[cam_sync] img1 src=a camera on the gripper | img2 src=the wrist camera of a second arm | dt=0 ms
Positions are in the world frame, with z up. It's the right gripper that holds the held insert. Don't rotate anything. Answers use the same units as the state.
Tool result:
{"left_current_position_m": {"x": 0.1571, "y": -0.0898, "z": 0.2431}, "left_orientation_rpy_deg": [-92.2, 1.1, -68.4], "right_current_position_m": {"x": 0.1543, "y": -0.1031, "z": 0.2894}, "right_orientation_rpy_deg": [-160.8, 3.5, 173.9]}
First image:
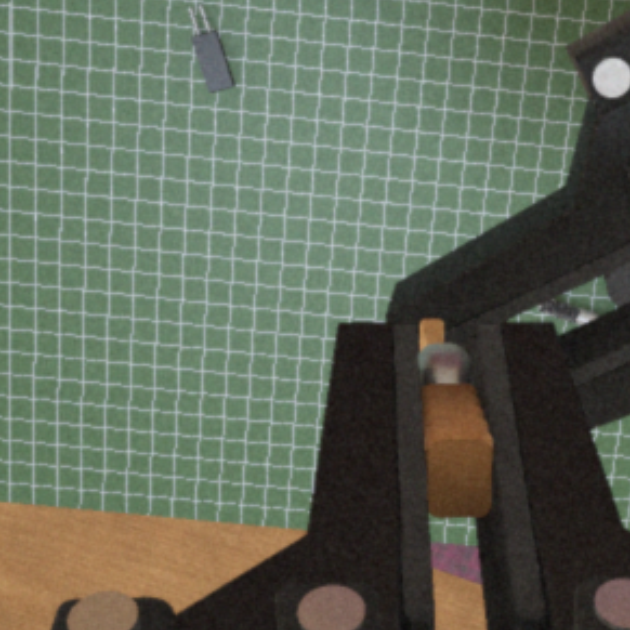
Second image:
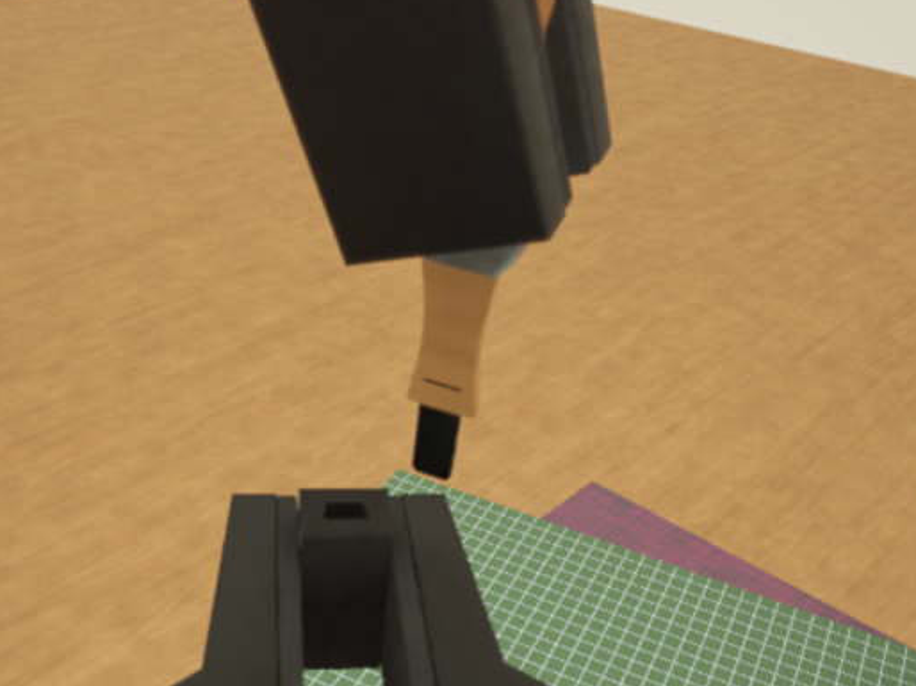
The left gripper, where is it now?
{"x": 0.1571, "y": -0.0898, "z": 0.2431}
